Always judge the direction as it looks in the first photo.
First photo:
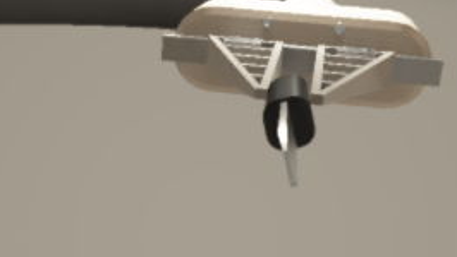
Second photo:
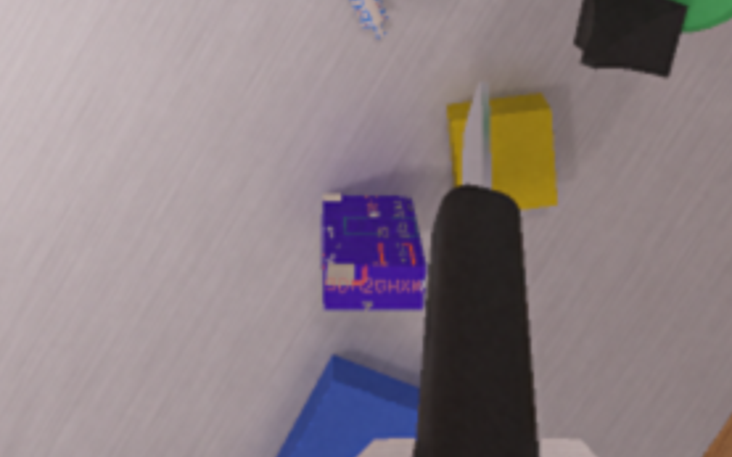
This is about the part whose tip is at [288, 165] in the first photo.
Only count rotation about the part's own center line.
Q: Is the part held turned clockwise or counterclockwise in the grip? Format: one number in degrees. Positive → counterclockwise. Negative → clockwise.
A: 18
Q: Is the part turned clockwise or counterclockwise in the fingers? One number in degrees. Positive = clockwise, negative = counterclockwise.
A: -18
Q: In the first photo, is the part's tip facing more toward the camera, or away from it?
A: Toward
